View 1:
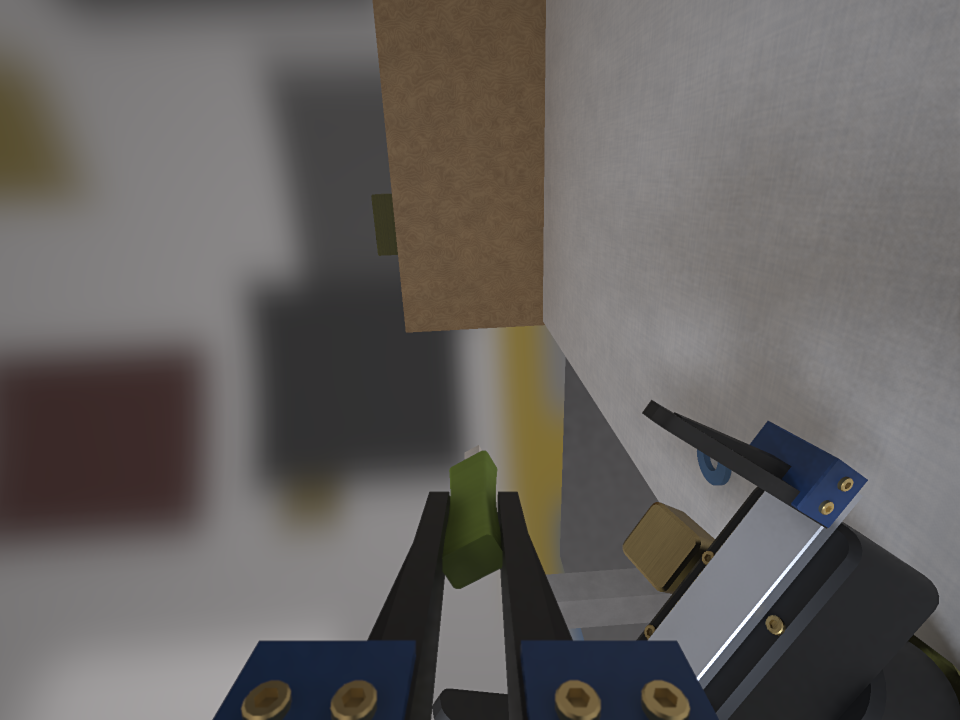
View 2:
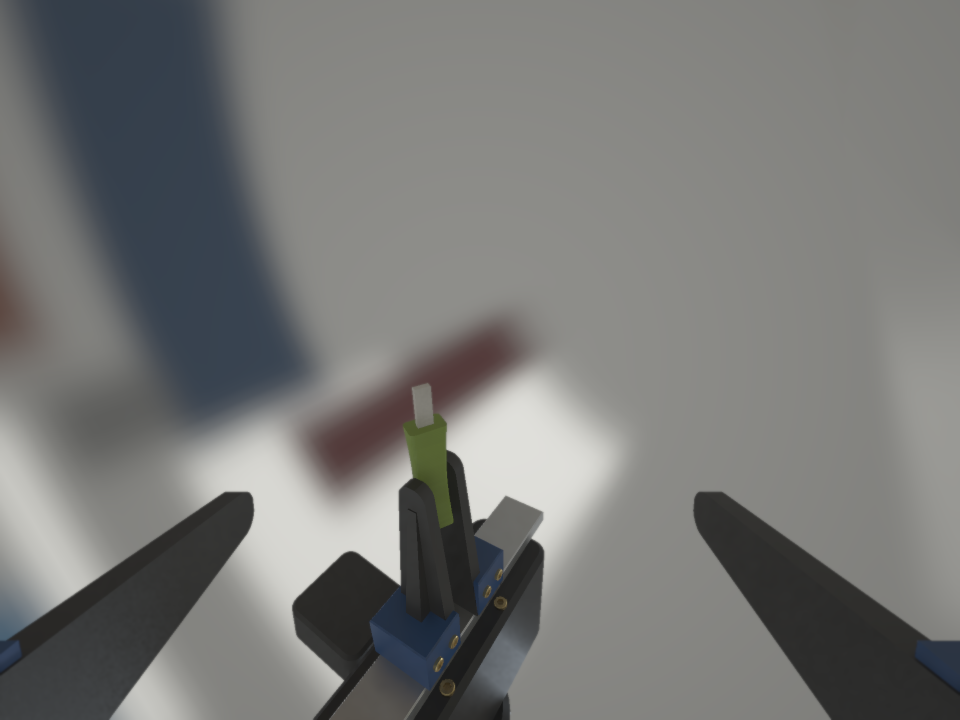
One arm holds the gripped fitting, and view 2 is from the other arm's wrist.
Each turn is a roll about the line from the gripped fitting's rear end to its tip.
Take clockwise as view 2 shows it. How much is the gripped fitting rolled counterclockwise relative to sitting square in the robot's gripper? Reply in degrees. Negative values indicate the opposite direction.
-30
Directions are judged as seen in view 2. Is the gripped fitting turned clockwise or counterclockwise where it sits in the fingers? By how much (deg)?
30° clockwise
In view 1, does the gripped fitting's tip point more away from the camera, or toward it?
Away
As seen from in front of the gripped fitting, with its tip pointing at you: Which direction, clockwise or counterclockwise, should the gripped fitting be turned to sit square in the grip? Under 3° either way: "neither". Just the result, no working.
Counterclockwise
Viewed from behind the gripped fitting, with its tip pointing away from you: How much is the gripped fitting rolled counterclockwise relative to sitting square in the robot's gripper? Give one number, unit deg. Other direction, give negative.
30
